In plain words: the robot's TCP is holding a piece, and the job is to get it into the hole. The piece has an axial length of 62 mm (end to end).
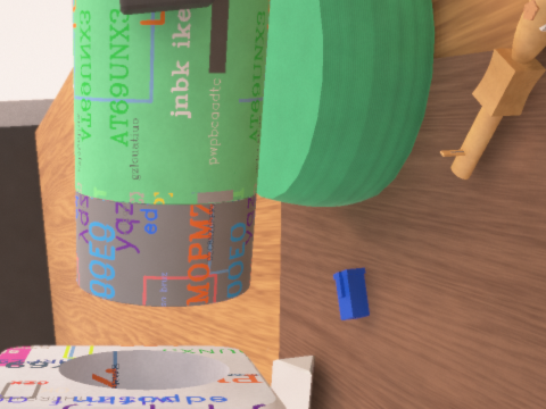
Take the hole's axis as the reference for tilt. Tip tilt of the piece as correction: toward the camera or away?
As correction, the tip should be tilted 9° toward the camera.
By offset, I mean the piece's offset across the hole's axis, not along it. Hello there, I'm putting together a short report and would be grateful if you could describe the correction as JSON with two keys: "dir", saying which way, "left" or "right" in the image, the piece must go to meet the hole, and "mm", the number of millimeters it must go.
{"dir": "left", "mm": 3.6}
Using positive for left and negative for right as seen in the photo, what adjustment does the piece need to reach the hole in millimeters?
+3.6 mm
